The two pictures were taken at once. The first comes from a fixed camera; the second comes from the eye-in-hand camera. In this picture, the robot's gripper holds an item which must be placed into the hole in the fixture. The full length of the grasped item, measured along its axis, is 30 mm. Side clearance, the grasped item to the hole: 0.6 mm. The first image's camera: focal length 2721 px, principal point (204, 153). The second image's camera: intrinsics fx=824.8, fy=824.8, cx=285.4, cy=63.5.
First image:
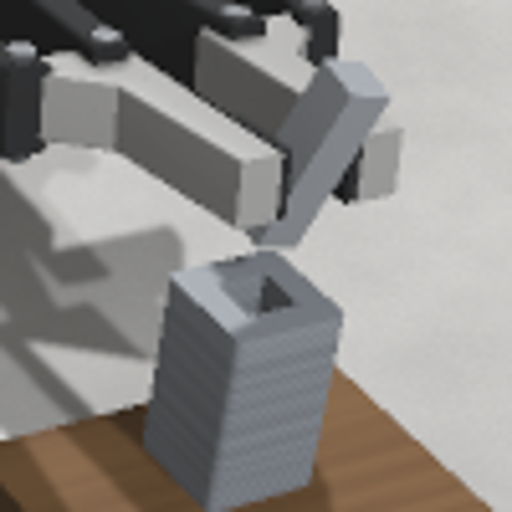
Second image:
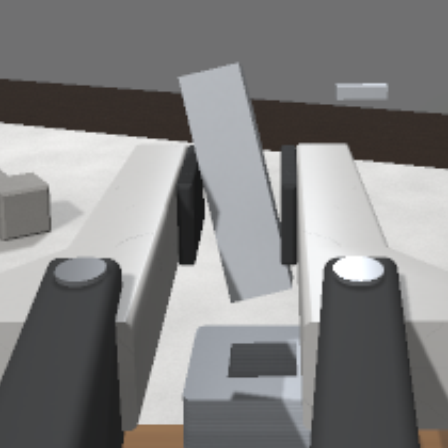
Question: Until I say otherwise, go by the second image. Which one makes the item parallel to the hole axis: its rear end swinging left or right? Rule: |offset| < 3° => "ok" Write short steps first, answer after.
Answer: Bottom at (263, 289)
30 mm back along its center line: (211, 72)
If it were straight, that would be at (261, 68)
The difference has a component of 51.5 px left
At about 7.56 px/mm, that's 51.5 / 7.56 = 6.8 mm
Its rear end leans asin(6.8 / 30) = 13° that way, so its bottom points right
=> right
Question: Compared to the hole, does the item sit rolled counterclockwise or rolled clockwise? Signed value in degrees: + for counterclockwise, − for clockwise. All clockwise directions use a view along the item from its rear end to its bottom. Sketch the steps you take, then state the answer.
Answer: Across its bottom, its midline runs from (233, 296) to (292, 282)
Matched to the hole, that would run from (233, 296) to (292, 282)
So it's rolled about 0°
=> 0
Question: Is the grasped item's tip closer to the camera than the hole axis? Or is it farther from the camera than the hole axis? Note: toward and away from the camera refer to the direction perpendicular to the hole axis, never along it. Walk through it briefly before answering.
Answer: The second image: bottom at (263, 289), hole at (263, 359)
The first image: bottom at (262, 229), hole at (257, 294)
Let g be the gap along the axis, d the offset away from the second image's camera, and s the offset to the right in the second image
s ≈ 0.0 mm
In the second image it looks 8.8 mm out along the axis: 0.88 g + 0.48 d = 8.8
In the first image it looks 9.7 mm out along the axis: 0.85 g - 0.4 d - 0.36 s = 9.7
Solving: g = 10.8 mm, d = -1.4 mm
=> closer
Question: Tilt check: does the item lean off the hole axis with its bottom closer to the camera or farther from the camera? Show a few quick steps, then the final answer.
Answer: If it were straight, the item would be seen about 66° from end-on
It's seen about 79° from end-on
Its rear end leans 79 - 66 = 13° farther from the camera, so its bottom points closer to the camera
=> closer
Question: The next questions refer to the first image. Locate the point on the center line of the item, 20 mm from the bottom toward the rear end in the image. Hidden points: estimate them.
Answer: (325, 130)
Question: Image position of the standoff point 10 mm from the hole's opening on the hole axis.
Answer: (267, 239)
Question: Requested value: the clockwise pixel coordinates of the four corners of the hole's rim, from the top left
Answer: (215, 284), (264, 272), (299, 304), (249, 316)
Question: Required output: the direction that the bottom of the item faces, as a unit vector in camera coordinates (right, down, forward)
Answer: [-0.45, 0.75, 0.49]
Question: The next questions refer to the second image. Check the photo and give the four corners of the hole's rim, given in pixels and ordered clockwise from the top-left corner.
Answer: (231, 343), (296, 342), (297, 376), (227, 377)
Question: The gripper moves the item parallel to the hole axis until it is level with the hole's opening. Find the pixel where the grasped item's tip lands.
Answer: (263, 364)
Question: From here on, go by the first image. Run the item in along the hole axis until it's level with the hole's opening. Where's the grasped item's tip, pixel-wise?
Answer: (251, 289)
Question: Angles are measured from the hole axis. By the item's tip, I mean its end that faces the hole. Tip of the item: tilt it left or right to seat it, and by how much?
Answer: Right by 19°
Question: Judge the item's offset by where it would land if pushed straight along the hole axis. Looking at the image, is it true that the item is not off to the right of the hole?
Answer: Yes
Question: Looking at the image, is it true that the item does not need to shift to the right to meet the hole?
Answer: No
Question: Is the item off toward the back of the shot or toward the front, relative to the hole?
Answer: Toward the back
